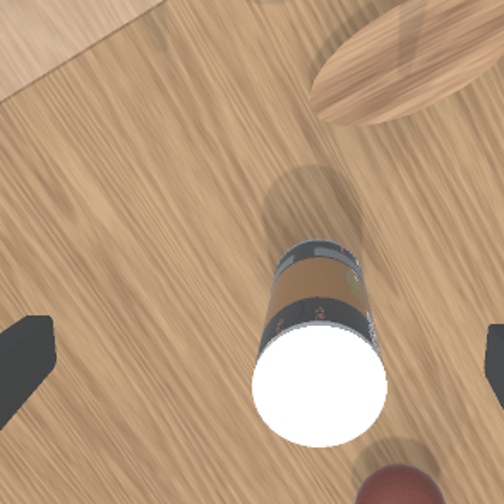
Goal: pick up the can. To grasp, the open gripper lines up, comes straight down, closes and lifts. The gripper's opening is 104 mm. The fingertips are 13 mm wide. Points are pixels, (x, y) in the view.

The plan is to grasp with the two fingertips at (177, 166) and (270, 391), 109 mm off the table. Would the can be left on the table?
Yes
